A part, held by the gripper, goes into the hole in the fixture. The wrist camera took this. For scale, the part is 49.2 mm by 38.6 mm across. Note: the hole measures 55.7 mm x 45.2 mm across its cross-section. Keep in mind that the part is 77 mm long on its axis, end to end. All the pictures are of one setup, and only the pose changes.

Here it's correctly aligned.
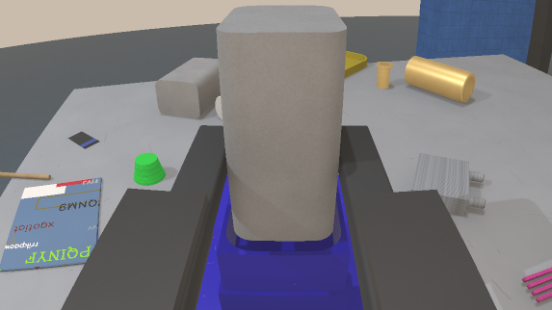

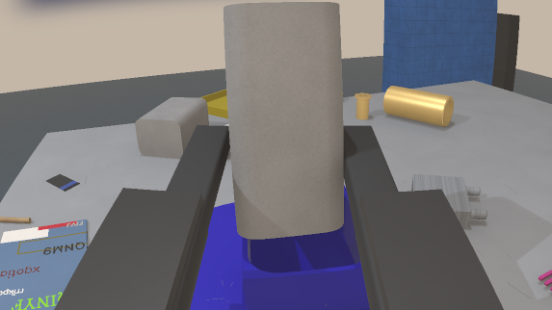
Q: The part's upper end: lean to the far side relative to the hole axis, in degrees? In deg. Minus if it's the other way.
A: 10
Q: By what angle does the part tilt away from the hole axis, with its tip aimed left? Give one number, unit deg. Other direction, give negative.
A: -1
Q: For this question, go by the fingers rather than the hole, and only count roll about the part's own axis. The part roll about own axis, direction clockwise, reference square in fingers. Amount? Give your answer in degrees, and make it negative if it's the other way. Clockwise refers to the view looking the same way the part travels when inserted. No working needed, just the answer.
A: -9
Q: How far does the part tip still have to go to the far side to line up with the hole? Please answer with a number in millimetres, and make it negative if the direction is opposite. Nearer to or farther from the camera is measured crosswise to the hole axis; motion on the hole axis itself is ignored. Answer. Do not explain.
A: -2.0
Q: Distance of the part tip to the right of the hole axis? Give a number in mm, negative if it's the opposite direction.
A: -7.4
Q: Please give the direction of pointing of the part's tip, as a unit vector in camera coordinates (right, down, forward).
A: [0.04, 1.00, 0.09]

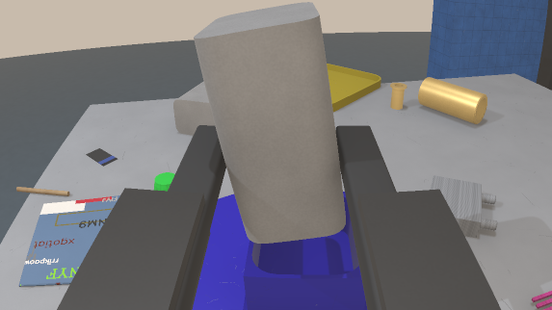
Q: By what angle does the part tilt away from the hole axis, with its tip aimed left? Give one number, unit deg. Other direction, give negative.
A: -9
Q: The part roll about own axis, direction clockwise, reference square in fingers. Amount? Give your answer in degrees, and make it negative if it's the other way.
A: 0
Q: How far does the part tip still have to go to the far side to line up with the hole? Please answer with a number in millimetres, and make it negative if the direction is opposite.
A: 0.7
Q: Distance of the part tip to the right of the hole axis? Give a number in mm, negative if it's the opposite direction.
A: -5.2
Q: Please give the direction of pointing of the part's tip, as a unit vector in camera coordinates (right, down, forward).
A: [0.16, 0.93, 0.33]

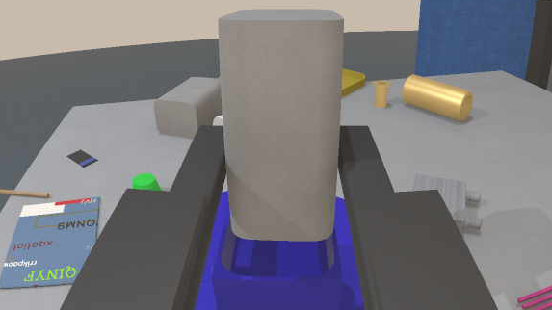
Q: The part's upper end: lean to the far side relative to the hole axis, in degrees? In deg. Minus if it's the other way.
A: 3
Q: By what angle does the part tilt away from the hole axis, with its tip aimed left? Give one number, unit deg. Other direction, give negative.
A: 0
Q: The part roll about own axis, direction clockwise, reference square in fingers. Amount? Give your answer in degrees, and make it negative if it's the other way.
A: 2
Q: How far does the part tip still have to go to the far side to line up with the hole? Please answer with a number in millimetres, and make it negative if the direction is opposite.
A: -1.4
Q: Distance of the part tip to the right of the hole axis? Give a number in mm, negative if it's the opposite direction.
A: 2.6
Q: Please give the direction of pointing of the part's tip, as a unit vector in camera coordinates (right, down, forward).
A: [0.00, 0.96, 0.28]

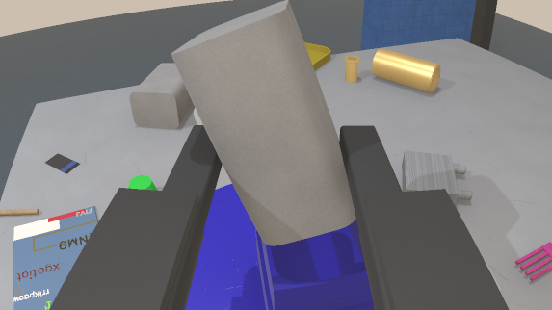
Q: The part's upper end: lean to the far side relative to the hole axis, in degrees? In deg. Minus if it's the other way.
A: 5
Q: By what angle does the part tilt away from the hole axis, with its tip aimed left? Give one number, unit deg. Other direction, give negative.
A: -21
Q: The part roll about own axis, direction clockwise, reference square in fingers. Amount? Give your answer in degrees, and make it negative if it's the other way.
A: 1
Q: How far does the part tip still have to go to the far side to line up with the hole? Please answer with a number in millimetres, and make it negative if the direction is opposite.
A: 1.4
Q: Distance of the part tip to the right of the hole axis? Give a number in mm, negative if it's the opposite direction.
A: -5.2
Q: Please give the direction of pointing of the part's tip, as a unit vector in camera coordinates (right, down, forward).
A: [0.35, 0.89, 0.29]

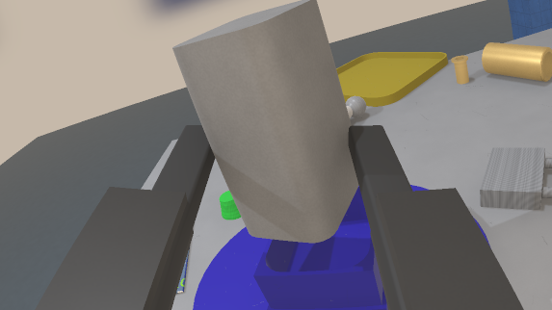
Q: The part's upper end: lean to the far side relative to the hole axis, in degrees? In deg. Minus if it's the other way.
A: 0
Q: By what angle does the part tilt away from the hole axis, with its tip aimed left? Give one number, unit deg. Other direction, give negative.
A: 0
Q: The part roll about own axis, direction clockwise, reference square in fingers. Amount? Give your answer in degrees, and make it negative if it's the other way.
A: 26
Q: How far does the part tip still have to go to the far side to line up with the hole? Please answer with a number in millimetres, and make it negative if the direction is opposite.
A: 3.7
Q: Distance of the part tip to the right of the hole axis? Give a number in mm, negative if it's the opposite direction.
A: -2.3
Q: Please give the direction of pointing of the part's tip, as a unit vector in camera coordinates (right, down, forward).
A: [0.29, 0.91, 0.28]

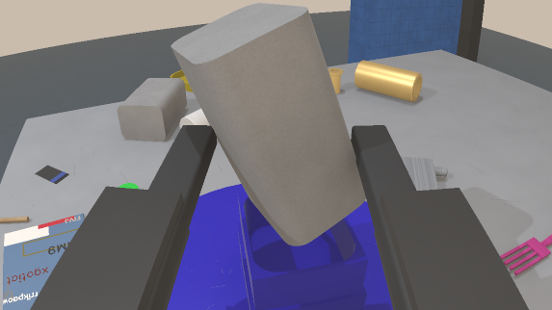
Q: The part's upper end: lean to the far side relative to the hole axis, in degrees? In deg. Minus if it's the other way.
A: -5
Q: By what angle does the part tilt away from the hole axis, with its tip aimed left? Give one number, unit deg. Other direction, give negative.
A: -19
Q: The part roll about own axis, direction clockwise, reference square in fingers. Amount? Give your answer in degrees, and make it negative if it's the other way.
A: -30
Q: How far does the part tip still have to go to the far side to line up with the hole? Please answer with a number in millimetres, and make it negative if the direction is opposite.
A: 3.3
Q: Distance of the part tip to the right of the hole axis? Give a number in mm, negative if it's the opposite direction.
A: 3.2
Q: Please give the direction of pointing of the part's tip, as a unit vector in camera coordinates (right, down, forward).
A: [0.33, 0.84, 0.43]

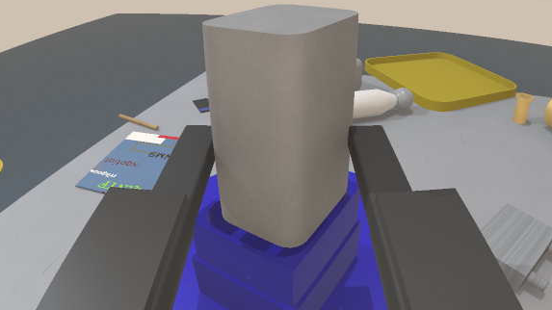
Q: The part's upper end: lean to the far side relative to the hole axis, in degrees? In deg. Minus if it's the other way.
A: 0
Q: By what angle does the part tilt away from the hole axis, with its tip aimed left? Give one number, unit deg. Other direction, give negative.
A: 0
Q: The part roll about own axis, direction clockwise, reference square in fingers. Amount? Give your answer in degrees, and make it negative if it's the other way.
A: 32
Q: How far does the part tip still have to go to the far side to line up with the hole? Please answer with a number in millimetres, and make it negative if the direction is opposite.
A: -0.9
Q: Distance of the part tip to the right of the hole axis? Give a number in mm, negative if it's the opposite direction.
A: 2.8
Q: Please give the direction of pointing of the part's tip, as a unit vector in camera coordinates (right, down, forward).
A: [0.01, 0.93, 0.37]
